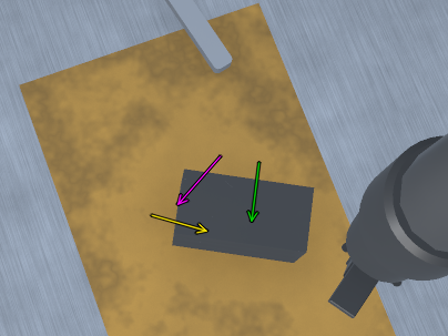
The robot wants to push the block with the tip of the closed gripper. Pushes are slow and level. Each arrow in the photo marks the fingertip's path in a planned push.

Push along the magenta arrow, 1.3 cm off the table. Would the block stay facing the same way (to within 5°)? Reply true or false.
false
